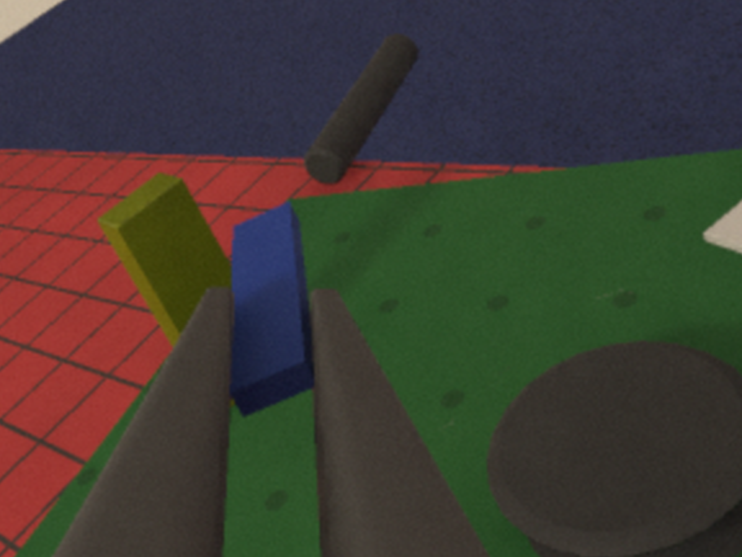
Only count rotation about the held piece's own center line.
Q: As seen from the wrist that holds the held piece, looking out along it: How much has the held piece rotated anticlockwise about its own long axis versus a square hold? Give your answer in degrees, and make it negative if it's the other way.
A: 26
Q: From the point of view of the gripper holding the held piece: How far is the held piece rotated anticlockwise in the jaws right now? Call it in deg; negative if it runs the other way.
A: 26
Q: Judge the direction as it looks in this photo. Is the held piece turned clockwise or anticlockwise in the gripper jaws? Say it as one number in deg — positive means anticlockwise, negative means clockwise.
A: 26
